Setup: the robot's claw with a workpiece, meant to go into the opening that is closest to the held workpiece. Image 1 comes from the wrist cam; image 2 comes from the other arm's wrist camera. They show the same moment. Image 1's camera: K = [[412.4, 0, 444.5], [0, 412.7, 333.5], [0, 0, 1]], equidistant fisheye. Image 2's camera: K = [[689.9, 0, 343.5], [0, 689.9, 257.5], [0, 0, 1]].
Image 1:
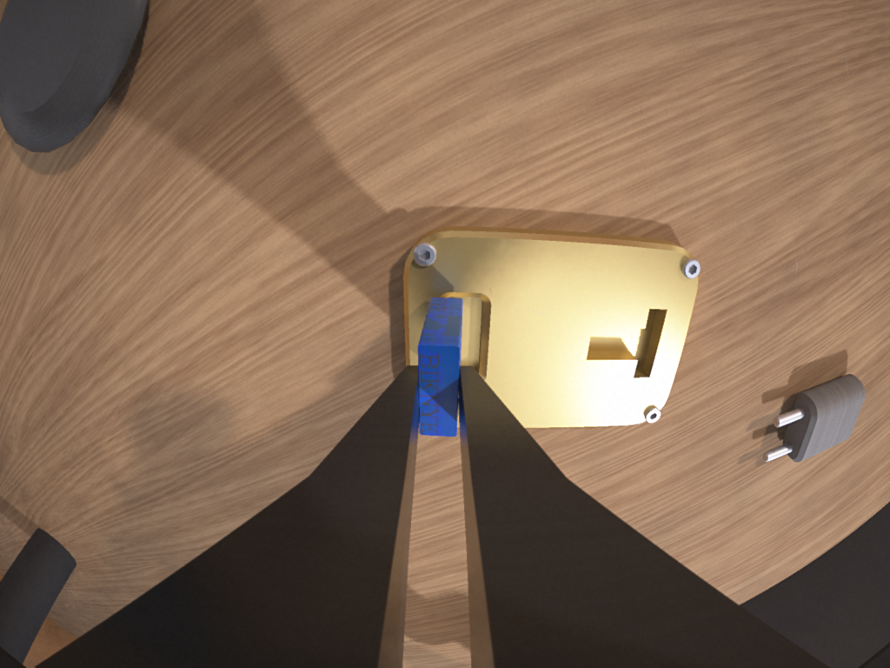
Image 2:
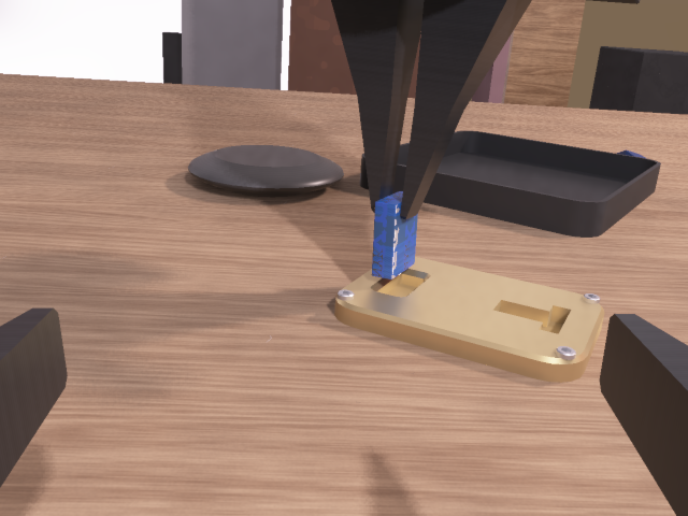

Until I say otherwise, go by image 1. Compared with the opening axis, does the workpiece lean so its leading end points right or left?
Right
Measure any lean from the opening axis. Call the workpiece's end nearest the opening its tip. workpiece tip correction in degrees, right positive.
-3
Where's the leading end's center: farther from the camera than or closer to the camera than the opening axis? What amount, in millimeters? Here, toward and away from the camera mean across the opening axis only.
Closer, 2.7 mm
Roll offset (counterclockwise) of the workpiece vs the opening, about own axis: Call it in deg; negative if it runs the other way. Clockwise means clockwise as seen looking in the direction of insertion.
0
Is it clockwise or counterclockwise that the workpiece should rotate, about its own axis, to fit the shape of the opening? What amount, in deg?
0°
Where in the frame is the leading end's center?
[446, 337]
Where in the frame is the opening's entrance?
[462, 341]
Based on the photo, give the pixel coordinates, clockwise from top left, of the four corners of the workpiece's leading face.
[430, 297], [463, 298], [460, 375], [430, 373]
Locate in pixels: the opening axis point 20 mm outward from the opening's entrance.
[464, 383]
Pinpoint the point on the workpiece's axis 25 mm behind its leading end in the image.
[438, 390]
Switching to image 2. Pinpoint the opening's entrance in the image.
[401, 281]
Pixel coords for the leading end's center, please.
[393, 269]
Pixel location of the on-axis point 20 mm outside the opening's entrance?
[406, 227]
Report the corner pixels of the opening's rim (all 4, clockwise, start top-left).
[374, 288], [401, 268], [426, 274], [401, 295]
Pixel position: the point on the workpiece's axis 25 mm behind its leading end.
[397, 201]
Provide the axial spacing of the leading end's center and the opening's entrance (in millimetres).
2.7 mm
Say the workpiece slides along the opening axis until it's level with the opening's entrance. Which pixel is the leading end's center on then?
[393, 276]
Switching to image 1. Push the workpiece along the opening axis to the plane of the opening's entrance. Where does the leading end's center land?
[446, 332]
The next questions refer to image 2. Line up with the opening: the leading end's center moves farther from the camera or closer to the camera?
Closer
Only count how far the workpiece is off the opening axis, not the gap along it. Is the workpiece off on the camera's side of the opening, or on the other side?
the other side
